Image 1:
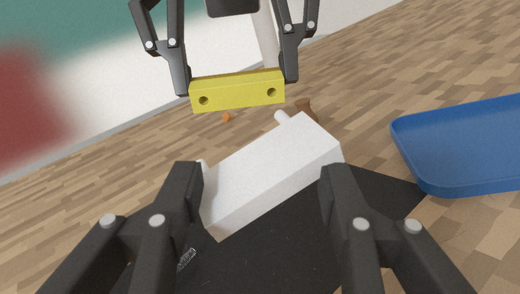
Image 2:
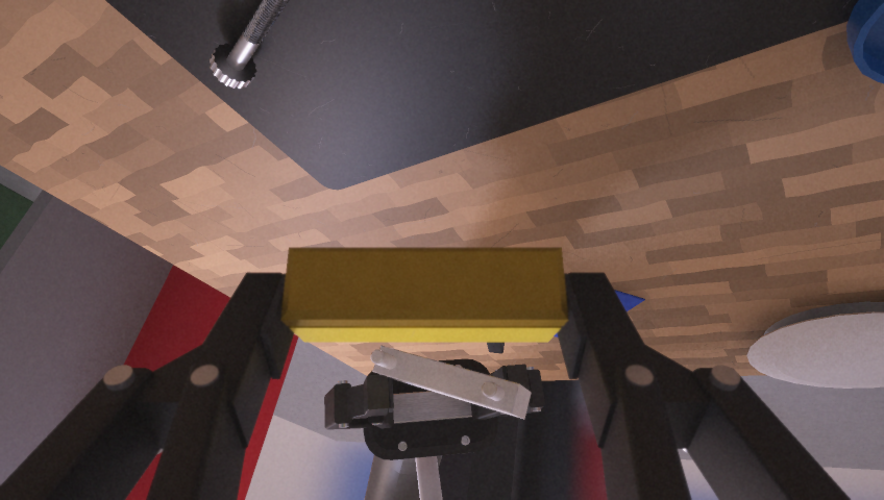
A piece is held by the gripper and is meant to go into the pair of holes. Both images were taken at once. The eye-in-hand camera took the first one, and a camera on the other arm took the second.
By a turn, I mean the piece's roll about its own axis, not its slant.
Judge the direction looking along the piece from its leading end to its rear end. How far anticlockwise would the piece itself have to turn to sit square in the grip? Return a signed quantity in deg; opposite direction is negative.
23
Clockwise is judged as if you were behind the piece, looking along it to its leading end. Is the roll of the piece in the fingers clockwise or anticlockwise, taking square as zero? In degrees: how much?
23° anticlockwise
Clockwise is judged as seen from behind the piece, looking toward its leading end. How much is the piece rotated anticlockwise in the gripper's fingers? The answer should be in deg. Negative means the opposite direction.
23
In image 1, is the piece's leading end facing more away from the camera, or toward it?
Away
